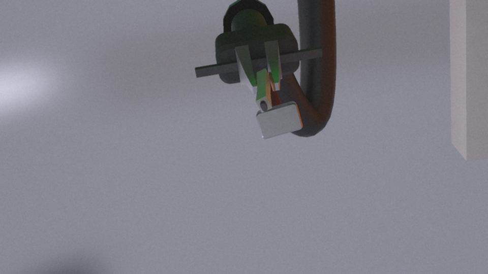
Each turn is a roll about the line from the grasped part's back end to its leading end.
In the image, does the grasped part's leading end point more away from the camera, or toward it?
toward
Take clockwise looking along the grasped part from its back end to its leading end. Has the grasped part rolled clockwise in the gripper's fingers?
yes
